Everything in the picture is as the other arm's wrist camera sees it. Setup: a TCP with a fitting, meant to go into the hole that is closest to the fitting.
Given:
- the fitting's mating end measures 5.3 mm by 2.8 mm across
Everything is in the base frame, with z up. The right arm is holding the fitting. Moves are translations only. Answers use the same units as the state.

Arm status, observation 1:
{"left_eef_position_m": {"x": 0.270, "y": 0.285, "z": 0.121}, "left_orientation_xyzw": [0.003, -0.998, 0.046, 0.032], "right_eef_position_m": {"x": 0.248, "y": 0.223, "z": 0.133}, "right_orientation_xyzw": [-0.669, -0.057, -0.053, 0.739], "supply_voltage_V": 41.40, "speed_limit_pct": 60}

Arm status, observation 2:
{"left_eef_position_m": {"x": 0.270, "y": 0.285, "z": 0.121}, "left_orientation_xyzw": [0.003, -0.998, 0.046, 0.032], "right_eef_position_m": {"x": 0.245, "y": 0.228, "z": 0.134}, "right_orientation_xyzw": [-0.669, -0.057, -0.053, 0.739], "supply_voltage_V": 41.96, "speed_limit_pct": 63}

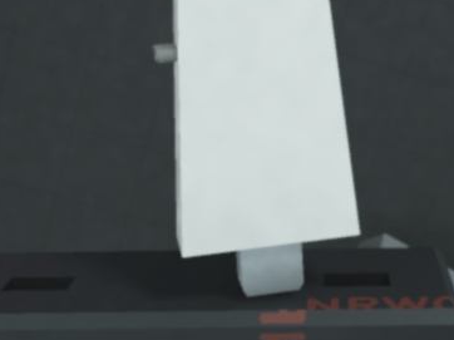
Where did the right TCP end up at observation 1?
{"x": 0.248, "y": 0.223, "z": 0.133}
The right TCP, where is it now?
{"x": 0.245, "y": 0.228, "z": 0.134}
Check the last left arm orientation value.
[0.003, -0.998, 0.046, 0.032]
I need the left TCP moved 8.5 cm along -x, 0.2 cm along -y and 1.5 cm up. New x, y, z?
{"x": 0.185, "y": 0.283, "z": 0.136}
